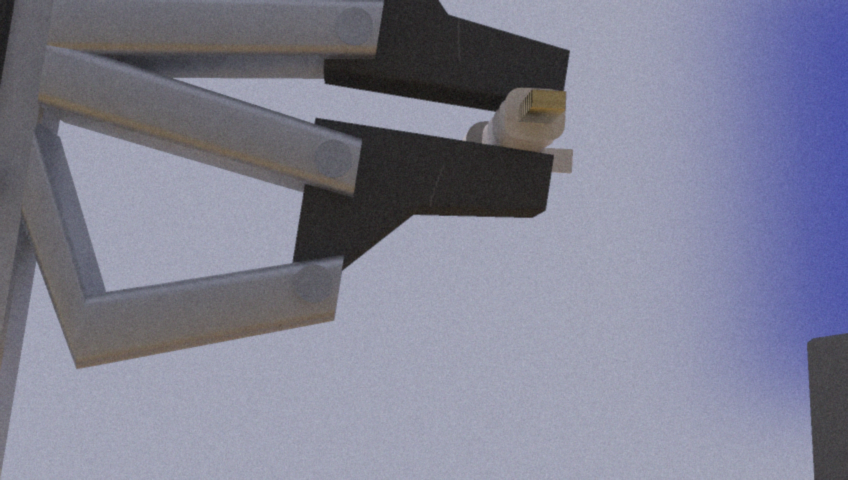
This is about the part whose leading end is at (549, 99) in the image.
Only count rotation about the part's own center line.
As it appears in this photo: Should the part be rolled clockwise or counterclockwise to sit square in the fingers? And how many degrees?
clockwise, 6 degrees
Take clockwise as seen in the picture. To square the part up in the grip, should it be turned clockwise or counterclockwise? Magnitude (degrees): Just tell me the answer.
clockwise, 6 degrees
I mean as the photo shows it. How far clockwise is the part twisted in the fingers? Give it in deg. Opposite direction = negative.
-6
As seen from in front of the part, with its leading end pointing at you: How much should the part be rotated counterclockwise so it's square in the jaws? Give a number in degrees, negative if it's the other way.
-6
